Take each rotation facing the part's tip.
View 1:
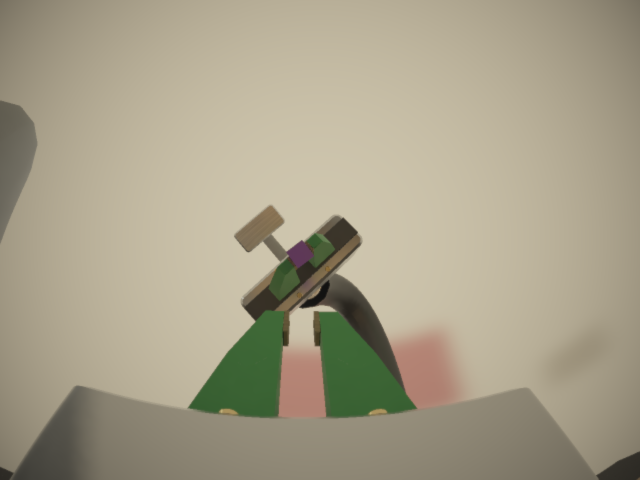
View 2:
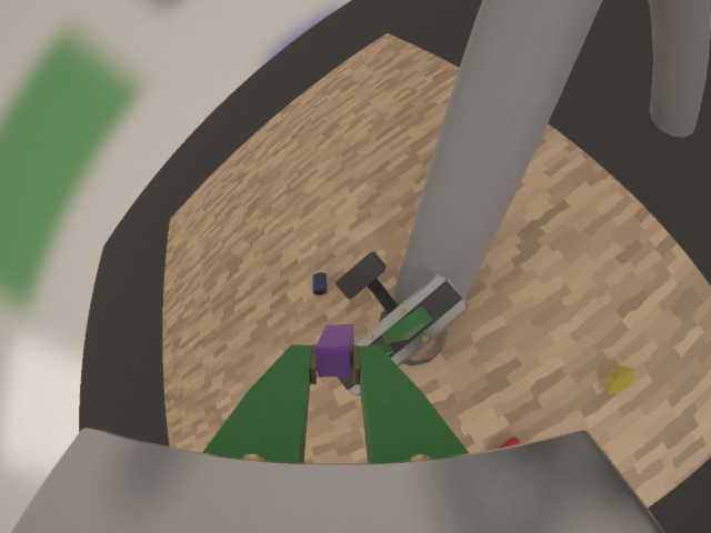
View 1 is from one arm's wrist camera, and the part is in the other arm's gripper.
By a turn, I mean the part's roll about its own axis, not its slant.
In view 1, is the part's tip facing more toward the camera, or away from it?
toward
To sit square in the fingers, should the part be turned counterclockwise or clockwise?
counterclockwise
